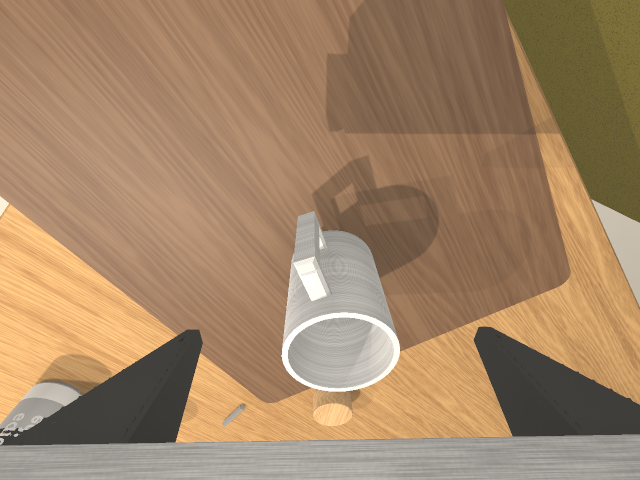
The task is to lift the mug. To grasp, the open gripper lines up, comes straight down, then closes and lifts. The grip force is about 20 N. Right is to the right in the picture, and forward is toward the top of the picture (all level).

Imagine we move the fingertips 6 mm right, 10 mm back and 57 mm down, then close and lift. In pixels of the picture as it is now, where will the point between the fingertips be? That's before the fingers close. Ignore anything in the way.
(341, 268)

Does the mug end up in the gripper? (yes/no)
yes

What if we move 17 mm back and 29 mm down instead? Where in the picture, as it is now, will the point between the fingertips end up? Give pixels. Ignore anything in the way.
(334, 313)

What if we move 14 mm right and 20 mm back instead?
(372, 367)
